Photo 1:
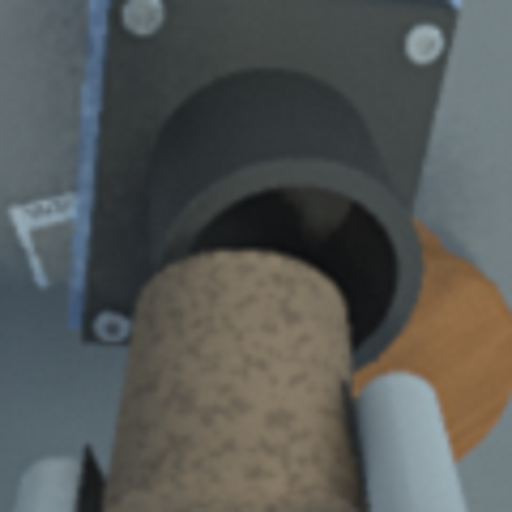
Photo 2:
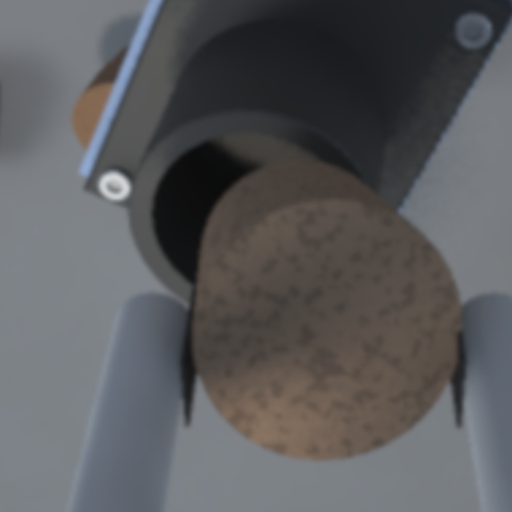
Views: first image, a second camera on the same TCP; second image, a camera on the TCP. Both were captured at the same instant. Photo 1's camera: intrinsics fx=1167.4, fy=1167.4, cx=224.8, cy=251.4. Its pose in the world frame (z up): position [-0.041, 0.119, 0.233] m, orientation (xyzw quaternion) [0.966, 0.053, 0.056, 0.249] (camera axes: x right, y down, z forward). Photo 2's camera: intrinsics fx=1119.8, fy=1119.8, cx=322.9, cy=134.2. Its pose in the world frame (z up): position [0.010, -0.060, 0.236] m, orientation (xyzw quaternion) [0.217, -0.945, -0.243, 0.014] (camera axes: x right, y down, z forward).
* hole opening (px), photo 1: (290, 283)
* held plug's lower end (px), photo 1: (240, 318)
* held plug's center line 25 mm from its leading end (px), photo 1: (236, 475)
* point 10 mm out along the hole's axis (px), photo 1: (299, 320)
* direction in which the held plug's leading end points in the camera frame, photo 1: [0.03, -0.76, 0.65]
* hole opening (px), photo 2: (252, 223)
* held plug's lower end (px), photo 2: (298, 255)
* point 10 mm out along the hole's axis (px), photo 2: (243, 259)
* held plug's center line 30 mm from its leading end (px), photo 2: (325, 321)
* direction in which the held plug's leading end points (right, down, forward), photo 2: [-0.13, -0.17, 0.98]
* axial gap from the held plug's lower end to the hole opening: 6.6 mm
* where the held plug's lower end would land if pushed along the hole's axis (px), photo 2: (302, 231)
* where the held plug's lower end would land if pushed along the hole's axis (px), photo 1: (236, 294)
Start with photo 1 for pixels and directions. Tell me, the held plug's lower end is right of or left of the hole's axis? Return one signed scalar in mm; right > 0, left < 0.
-8.0
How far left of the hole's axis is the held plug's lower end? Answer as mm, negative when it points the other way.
8.0
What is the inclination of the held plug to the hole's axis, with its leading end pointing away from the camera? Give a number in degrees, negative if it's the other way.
-19
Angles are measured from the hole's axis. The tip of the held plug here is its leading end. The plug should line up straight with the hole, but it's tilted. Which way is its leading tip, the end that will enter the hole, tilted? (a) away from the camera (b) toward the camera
b
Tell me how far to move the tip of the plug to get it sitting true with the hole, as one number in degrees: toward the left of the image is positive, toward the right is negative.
10°
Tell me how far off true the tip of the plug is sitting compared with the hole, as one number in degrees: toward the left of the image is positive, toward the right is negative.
-10°
